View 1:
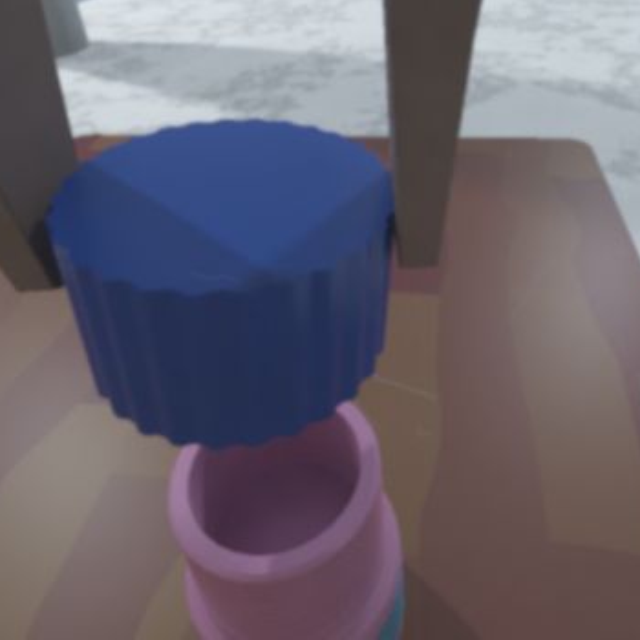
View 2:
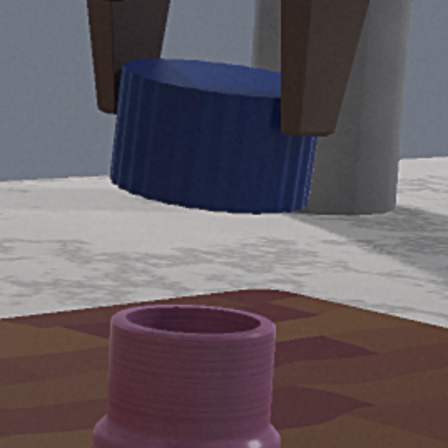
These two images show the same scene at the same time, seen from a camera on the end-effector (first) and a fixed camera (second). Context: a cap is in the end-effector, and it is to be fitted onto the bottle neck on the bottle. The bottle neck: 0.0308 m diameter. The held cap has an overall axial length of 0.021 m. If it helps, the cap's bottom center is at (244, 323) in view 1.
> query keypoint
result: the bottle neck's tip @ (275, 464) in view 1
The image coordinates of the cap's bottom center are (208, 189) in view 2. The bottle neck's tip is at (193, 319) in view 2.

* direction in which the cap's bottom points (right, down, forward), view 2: [-0.11, 0.94, 0.31]
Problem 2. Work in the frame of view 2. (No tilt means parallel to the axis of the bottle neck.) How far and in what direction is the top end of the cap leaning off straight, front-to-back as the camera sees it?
4° toward the camera
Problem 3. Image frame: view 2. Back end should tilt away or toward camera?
away
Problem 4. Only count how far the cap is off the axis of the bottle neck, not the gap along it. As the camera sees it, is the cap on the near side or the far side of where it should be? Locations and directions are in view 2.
the far side
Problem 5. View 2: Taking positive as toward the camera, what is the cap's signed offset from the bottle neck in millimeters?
-4 mm
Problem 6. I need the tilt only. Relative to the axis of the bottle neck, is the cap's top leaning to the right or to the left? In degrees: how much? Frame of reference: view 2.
right, 4°
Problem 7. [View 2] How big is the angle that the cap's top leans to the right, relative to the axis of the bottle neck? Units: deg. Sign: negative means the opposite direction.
4
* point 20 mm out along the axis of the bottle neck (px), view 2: (199, 213)
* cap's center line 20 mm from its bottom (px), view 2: (223, 82)
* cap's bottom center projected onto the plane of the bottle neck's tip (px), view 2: (201, 316)
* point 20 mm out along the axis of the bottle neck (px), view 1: (253, 368)
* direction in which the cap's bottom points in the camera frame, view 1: [-0.05, 0.85, 0.52]
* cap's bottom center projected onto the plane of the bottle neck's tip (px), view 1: (271, 440)
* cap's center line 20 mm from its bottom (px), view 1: (233, 192)
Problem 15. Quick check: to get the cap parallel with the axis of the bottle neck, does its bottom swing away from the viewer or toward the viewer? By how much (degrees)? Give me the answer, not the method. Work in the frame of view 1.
toward, 3°
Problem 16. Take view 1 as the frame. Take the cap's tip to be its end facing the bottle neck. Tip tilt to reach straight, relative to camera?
3° toward the camera.
